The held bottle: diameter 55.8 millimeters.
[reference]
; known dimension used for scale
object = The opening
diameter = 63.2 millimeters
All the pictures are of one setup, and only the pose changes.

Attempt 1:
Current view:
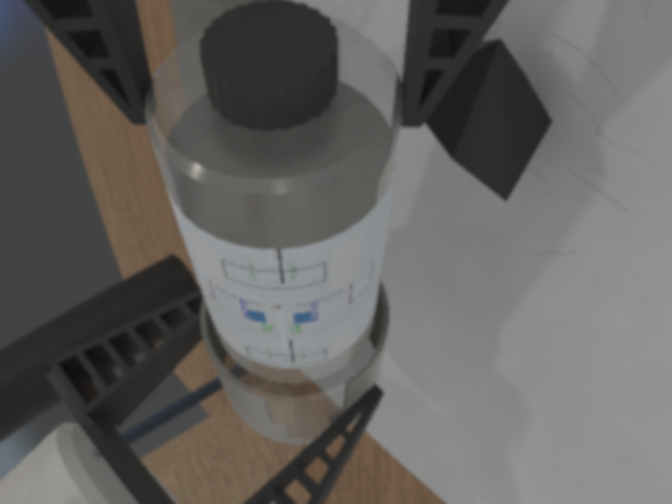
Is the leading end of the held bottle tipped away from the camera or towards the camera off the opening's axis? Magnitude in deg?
0°
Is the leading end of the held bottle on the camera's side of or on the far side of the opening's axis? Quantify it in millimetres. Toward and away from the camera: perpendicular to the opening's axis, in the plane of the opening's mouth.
0 mm
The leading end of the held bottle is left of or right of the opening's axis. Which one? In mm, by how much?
0 mm
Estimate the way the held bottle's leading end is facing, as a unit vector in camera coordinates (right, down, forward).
[0.01, 0.58, 0.82]

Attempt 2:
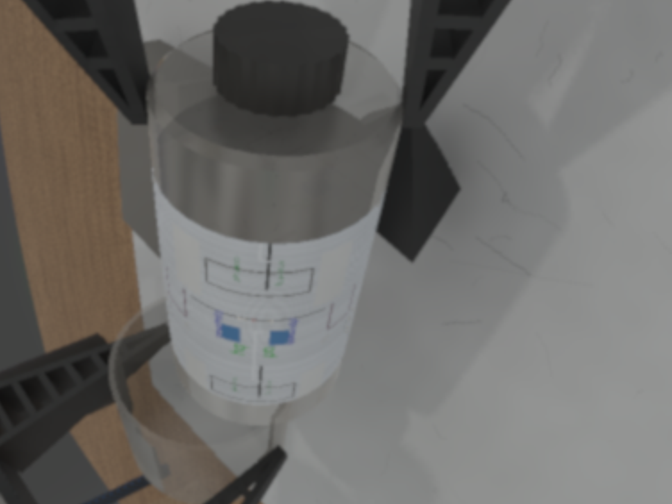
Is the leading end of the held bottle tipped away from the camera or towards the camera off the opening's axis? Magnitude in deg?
0°
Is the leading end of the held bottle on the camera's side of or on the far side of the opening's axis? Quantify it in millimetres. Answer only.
Camera's side, 4 mm
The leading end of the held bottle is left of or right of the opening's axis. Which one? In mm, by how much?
Right, 19 mm
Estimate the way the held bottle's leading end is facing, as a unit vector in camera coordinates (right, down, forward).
[-0.11, 0.71, 0.70]

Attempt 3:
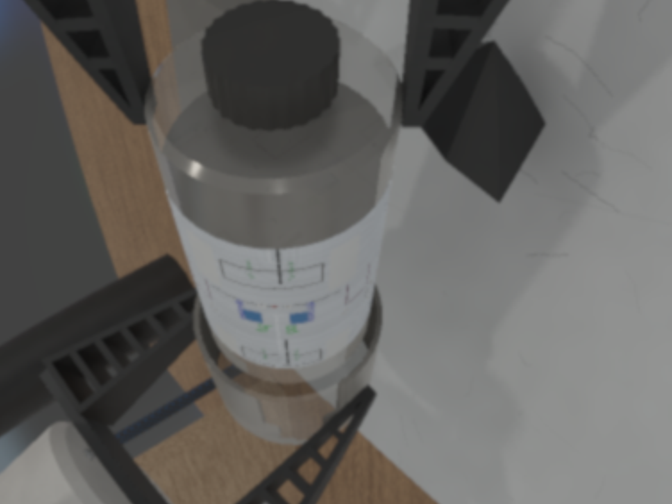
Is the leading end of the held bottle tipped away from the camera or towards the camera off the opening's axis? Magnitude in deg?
0°
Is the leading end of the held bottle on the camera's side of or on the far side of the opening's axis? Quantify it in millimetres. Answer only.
0 mm
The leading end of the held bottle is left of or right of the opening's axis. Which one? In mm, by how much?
0 mm
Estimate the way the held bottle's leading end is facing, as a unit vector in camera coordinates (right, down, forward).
[-0.01, 0.58, 0.82]

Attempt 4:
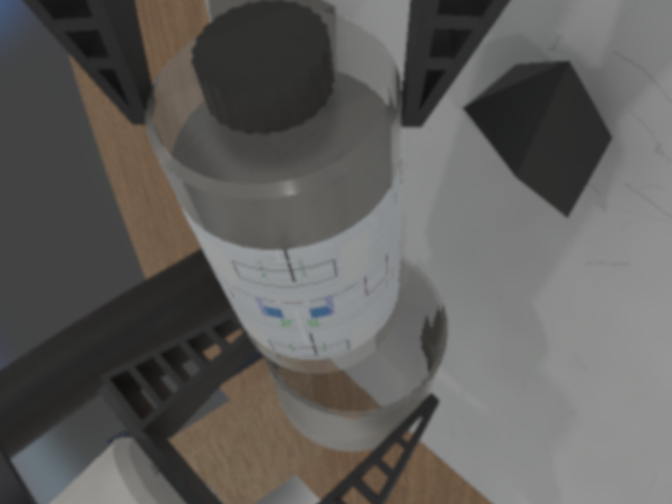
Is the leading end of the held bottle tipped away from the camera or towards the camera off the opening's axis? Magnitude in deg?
0°
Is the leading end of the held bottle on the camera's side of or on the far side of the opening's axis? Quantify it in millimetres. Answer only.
Far side, 8 mm
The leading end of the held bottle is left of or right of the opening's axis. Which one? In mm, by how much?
Left, 12 mm
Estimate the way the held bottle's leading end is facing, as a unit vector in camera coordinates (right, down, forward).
[0.09, 0.54, 0.83]

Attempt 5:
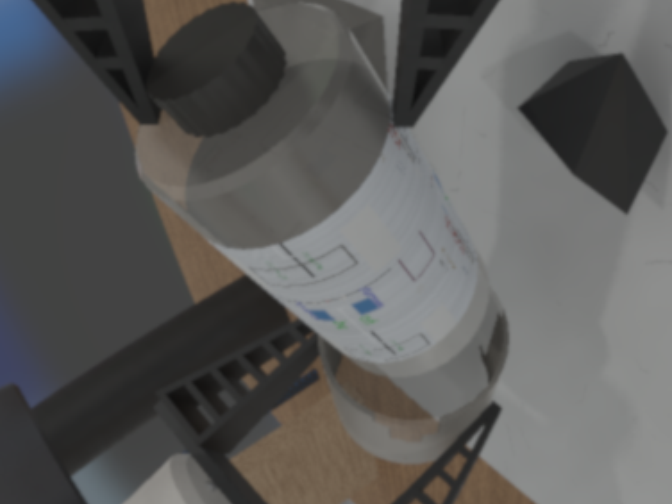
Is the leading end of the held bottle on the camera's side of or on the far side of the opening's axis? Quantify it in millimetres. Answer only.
Far side, 7 mm
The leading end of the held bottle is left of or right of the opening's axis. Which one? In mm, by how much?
Left, 2 mm
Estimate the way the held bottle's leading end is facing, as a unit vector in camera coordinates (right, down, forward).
[0.46, 0.53, 0.71]

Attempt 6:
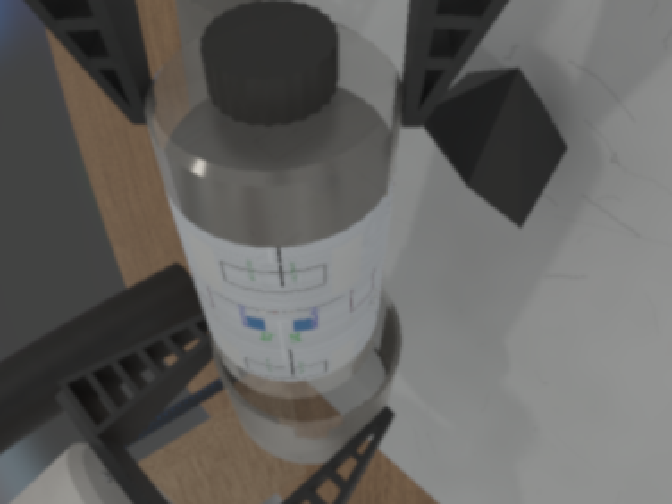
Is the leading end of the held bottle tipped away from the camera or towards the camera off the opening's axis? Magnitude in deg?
Towards, 4°
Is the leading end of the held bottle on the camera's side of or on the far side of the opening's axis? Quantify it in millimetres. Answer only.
Far side, 2 mm
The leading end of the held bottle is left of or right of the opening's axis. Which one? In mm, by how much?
Left, 4 mm
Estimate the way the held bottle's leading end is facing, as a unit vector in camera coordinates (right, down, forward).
[0.01, 0.63, 0.78]

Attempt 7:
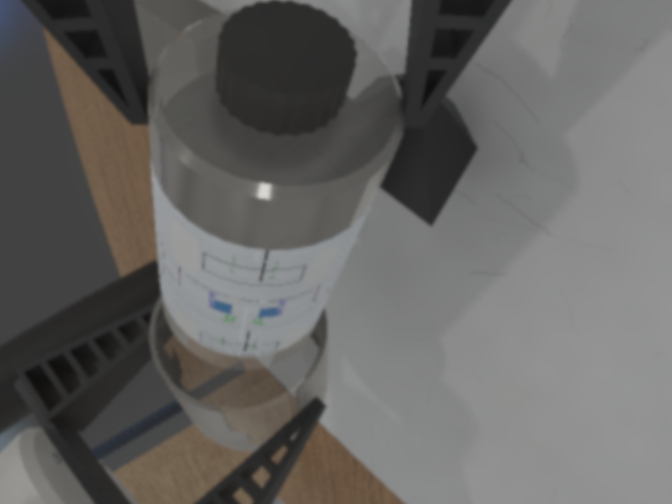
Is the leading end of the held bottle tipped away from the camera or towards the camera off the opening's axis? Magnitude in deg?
Away, 6°
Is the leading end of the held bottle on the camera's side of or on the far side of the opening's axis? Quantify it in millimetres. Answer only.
Far side, 4 mm
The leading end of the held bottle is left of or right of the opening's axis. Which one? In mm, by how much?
Right, 4 mm
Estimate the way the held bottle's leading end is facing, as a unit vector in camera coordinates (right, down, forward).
[-0.19, 0.53, 0.83]

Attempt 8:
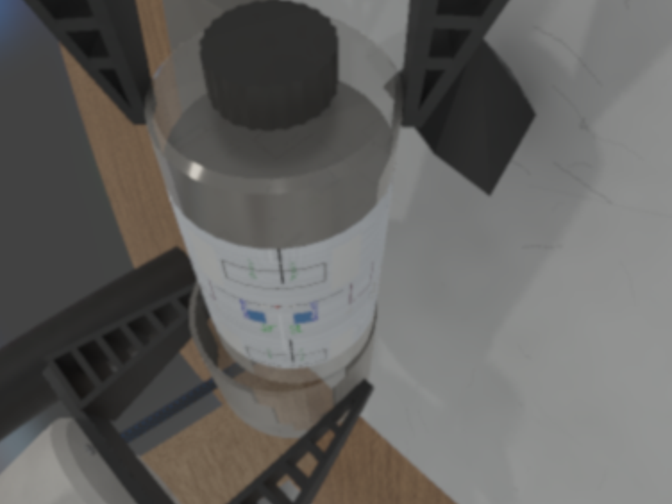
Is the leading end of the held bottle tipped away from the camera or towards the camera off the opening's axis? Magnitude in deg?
Towards, 1°
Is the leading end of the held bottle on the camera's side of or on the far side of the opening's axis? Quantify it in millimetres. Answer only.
Camera's side, 3 mm
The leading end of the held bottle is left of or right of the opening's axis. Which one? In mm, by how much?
Right, 4 mm
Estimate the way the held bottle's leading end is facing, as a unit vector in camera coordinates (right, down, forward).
[0.01, 0.58, 0.82]
